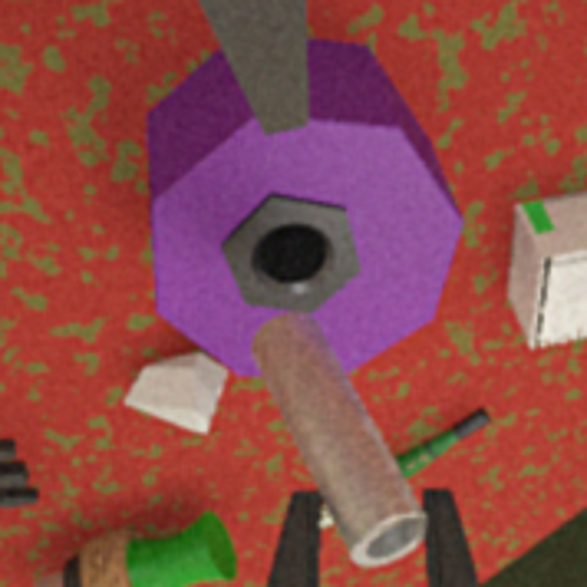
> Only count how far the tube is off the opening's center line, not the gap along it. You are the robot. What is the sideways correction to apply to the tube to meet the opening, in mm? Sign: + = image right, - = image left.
+4.9 mm
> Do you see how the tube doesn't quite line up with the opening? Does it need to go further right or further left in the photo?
It needs to go further right.
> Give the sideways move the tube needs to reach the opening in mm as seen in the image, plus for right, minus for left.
+4.9 mm
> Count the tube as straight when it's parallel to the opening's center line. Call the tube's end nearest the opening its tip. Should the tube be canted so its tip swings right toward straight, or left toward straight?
Right
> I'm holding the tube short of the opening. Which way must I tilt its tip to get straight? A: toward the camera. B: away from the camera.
B
